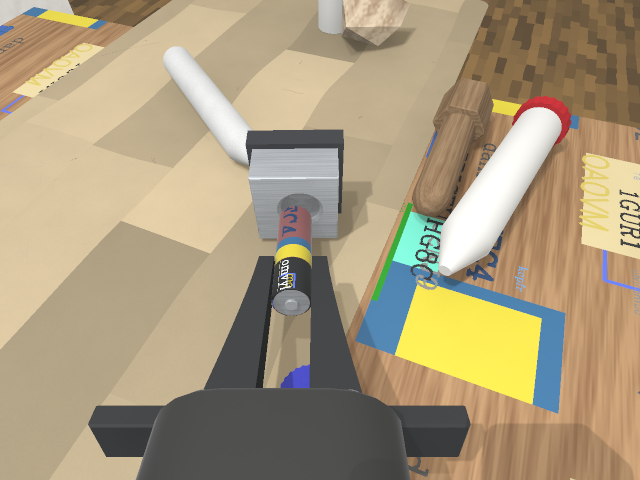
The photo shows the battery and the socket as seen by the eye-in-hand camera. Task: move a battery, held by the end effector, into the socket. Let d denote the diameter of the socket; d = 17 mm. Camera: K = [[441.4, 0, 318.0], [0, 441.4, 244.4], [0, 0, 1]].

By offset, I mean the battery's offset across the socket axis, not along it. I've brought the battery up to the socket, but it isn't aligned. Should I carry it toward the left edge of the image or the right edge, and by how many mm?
The right edge, 2 mm
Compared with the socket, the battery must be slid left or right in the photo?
Right
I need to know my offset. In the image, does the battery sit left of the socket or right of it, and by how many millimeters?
Left of it, 2 mm
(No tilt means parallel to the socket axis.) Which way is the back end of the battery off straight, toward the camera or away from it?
Toward the camera, by 12.4°.
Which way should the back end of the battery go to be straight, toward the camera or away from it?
Away from the camera, by 12.4°.
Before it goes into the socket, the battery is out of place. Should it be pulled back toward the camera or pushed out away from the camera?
Pulled back
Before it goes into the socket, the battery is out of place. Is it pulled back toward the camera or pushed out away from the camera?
Pushed out
